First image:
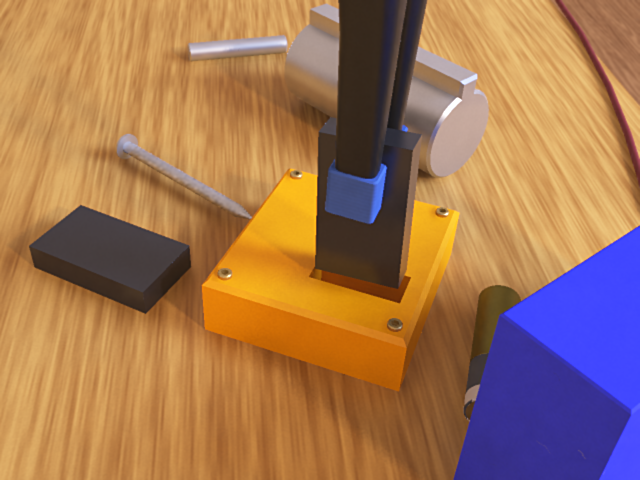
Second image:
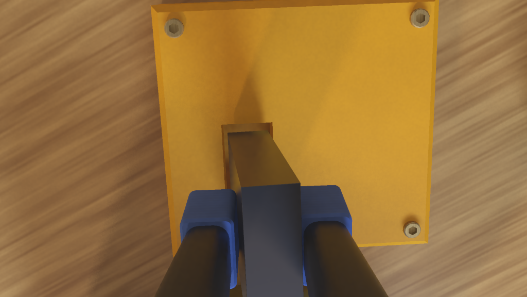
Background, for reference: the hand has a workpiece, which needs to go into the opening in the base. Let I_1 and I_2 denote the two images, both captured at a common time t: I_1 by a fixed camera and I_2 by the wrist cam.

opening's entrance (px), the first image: (360,277)
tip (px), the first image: (360,269)
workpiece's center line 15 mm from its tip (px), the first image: (363,230)
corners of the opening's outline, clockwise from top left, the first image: (322,252), (411,277), (399,303), (308,276)
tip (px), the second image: (249,183)
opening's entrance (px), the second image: (249,179)
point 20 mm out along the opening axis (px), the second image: (251,207)
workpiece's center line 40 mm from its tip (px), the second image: (268,242)
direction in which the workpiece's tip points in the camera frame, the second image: [-0.11, -0.22, 0.97]
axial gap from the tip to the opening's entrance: 3.1 mm
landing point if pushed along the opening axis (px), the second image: (249,179)
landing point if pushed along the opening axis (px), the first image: (360,276)
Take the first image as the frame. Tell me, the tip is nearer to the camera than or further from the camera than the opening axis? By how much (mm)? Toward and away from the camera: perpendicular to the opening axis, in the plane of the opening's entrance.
further, 0.1 mm
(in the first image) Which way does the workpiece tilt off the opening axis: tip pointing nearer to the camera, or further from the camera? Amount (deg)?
nearer, 4.3°
